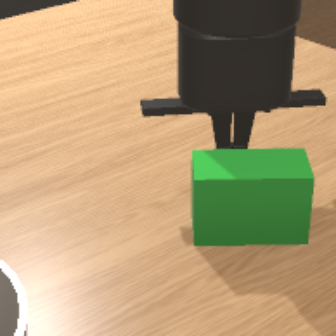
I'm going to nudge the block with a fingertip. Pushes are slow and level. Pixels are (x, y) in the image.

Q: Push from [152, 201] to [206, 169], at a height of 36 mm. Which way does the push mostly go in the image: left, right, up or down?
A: right

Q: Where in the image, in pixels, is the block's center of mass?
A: [249, 196]

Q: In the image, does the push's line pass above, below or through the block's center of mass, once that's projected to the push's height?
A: Above it

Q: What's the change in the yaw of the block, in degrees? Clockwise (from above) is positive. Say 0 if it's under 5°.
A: 20
